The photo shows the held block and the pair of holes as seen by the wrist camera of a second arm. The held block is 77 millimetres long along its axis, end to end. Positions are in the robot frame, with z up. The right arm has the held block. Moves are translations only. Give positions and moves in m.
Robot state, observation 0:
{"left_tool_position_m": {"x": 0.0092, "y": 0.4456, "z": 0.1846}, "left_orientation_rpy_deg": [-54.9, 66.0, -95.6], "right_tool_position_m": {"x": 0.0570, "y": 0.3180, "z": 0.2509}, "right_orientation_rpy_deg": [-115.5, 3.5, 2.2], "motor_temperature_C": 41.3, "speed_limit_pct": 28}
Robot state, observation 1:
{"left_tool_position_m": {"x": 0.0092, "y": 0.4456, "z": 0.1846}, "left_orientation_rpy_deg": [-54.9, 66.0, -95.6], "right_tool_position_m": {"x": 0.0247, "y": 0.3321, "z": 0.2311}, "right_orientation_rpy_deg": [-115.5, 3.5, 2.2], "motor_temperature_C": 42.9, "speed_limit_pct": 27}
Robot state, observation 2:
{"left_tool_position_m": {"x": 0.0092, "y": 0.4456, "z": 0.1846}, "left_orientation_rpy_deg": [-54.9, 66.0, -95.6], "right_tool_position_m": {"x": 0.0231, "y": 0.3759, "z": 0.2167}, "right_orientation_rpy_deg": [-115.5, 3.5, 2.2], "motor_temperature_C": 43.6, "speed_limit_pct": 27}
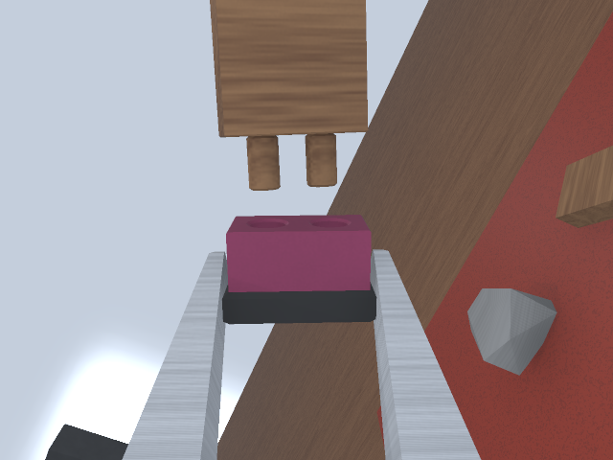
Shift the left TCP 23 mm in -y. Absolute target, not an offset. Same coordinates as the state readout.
{"x": 0.0092, "y": 0.4226, "z": 0.1846}
